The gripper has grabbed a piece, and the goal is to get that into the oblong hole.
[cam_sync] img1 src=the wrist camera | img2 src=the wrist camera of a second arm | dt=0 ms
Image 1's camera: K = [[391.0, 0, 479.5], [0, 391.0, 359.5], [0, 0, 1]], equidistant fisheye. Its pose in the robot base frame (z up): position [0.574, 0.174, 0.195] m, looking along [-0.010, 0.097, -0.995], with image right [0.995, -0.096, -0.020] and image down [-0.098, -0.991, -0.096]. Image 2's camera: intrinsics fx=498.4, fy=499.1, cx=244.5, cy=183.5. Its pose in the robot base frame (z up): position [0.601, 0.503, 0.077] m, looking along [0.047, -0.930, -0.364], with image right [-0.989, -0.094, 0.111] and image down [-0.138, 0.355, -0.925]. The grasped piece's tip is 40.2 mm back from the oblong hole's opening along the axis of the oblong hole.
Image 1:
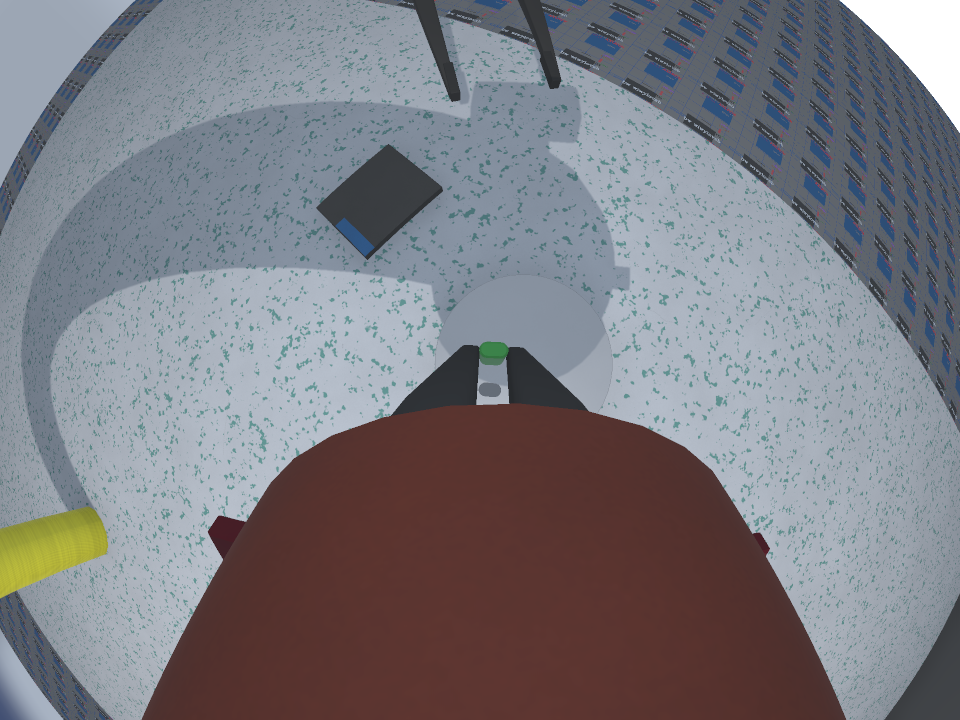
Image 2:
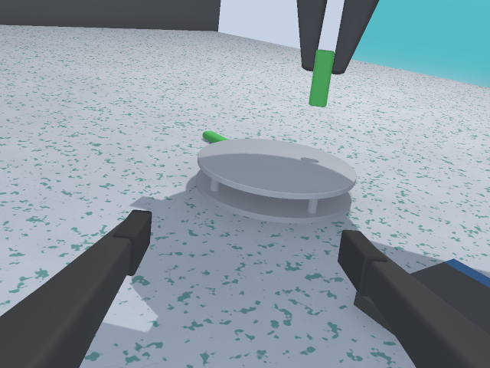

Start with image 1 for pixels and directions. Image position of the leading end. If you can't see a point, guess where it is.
[491, 358]
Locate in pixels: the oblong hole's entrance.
[489, 389]
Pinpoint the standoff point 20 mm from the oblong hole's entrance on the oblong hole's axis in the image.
[490, 389]
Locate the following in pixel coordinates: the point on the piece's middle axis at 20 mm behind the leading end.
[492, 353]
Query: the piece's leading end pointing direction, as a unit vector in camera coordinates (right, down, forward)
[0.00, 0.09, 1.00]
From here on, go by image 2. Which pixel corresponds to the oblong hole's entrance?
[309, 160]
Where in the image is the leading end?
[317, 105]
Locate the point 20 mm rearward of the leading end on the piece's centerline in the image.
[322, 73]
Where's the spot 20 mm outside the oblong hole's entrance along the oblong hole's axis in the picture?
[314, 131]
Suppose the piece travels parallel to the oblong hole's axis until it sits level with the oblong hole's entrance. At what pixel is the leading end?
[307, 166]
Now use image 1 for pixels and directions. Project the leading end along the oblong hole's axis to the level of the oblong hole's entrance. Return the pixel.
[490, 365]
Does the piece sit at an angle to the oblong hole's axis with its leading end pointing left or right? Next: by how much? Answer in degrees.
left, 1°
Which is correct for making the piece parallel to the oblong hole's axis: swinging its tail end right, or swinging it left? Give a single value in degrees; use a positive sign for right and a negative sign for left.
-1
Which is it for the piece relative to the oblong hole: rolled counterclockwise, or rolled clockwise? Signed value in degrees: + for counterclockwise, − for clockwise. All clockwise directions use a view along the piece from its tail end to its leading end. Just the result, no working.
+3
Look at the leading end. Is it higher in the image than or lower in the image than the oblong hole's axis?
higher
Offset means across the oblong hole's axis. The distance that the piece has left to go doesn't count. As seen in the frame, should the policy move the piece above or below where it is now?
Below
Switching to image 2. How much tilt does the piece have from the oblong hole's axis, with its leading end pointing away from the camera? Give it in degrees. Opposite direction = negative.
0
